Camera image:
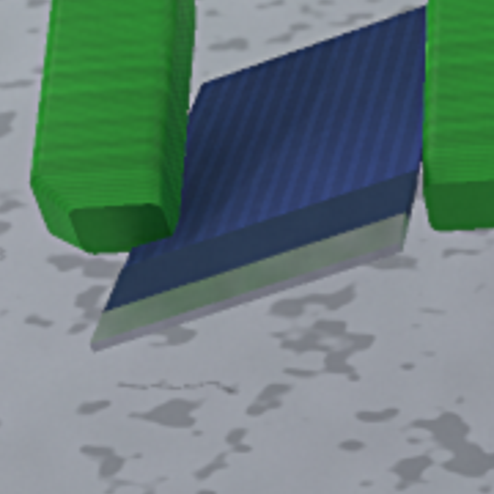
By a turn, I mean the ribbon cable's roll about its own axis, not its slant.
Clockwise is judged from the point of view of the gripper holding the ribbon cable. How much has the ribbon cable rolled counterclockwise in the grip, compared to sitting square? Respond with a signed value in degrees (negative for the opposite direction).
-15
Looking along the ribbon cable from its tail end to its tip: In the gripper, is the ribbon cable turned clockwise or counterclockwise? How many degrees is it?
clockwise, 15°
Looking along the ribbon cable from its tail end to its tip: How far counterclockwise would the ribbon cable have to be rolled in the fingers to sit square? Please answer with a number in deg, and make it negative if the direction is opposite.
15
